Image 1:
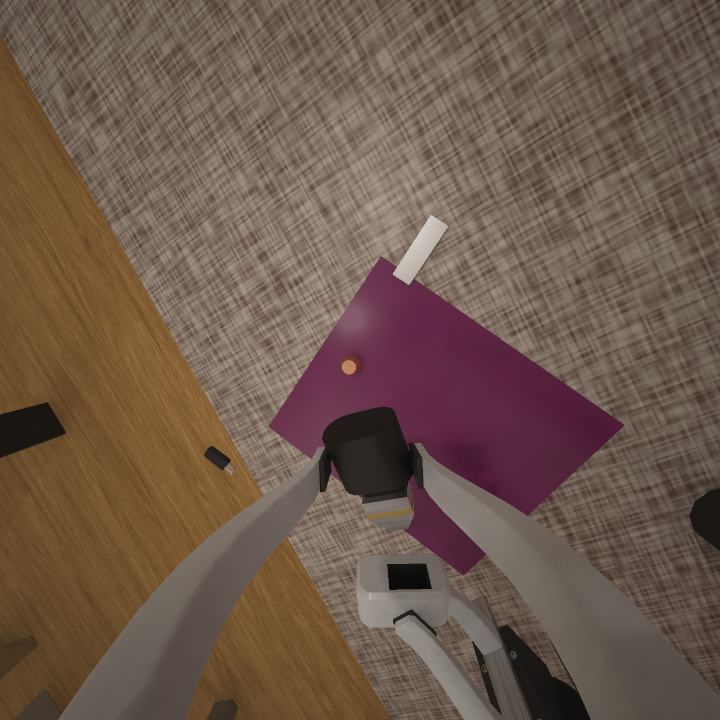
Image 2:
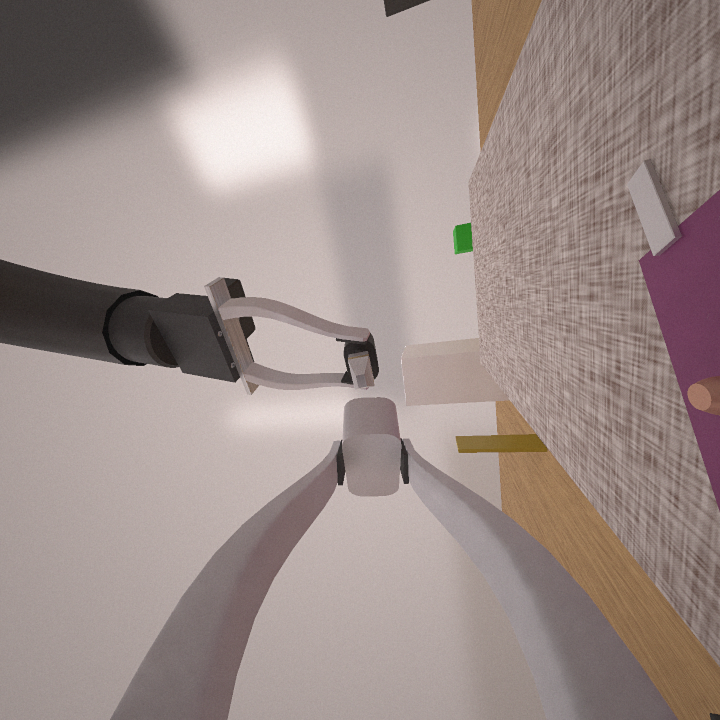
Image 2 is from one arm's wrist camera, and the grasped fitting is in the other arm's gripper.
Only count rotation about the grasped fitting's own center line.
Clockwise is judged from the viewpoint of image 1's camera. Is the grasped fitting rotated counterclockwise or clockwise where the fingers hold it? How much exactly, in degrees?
clockwise, 9 degrees
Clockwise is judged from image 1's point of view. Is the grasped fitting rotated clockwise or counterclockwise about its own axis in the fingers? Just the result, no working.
clockwise
